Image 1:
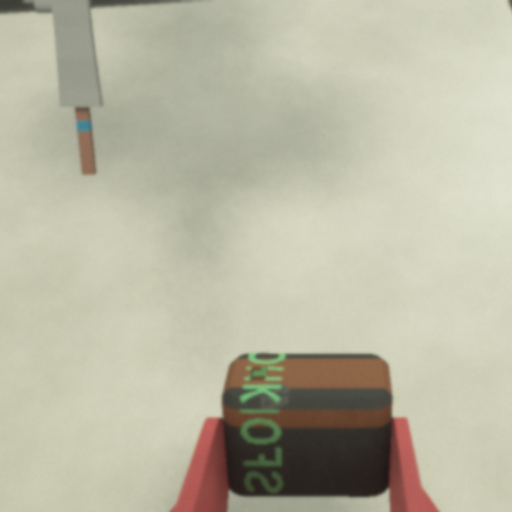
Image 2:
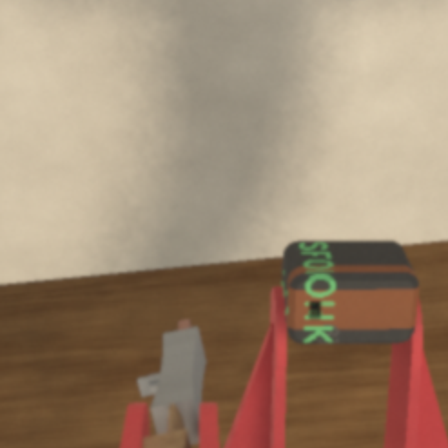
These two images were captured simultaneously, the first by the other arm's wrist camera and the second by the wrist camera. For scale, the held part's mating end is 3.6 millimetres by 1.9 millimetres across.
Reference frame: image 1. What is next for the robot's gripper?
Tilt the held part's rear end 10° towards the camera, pivoting on its tip. Turn it 12° clockwise, as seen from its rear end. Shift the held part 2.3 cm right and 1.7 cm towards the camera. Then push it straight in.
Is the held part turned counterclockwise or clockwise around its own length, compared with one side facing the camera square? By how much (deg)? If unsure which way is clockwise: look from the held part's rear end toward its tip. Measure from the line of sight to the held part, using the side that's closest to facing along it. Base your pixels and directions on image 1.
Hard to tell from this view: probably between 23° clockwise and 5° counterclockwise. A closer look or another angle would help.
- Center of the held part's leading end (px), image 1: (89, 174)
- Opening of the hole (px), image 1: (258, 372)
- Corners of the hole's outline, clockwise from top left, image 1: (252, 366), (267, 366), (264, 379), (249, 379)
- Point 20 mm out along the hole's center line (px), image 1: (251, 256)
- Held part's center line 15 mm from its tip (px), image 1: (78, 71)
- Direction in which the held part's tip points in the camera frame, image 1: [0.01, 0.95, 0.31]
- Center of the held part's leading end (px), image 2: (186, 329)
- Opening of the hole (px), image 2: (315, 310)
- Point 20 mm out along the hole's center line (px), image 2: (326, 358)
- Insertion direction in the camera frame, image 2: [0.01, -0.42, 0.91]
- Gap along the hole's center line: 2.9 cm
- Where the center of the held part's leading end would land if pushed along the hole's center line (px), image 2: (188, 261)
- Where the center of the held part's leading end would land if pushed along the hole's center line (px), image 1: (115, 339)
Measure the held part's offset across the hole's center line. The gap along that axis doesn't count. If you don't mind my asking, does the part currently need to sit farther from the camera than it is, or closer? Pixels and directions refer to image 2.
farther
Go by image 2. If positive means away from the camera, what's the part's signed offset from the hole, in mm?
-14 mm
